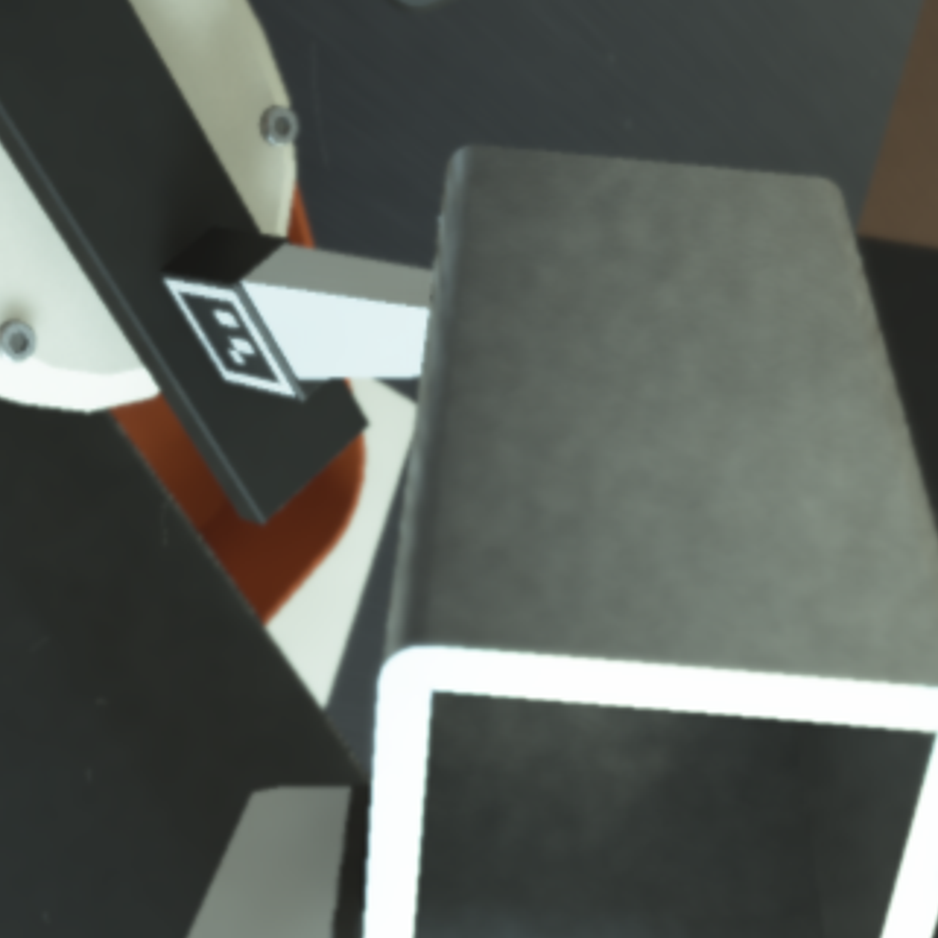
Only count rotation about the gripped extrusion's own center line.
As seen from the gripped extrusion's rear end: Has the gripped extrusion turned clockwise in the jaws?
Yes
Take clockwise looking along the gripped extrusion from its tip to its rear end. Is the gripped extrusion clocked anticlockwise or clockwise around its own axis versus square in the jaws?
Anticlockwise
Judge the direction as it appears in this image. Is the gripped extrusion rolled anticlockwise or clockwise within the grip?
Clockwise
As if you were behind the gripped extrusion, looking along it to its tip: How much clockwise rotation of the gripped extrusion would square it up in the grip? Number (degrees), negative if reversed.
-6
